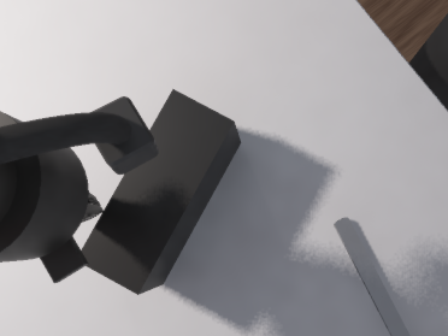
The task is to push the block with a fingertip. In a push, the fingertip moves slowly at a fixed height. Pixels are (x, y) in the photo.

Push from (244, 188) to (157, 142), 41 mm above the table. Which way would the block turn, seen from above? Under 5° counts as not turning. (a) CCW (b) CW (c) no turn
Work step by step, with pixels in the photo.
In the photo, it goes mostly left.
The center of mass is at (167, 194).
The push's line passes above the center of mass.
Pushing left, above the center of mass, turns it counterclockwise.
Answer: a
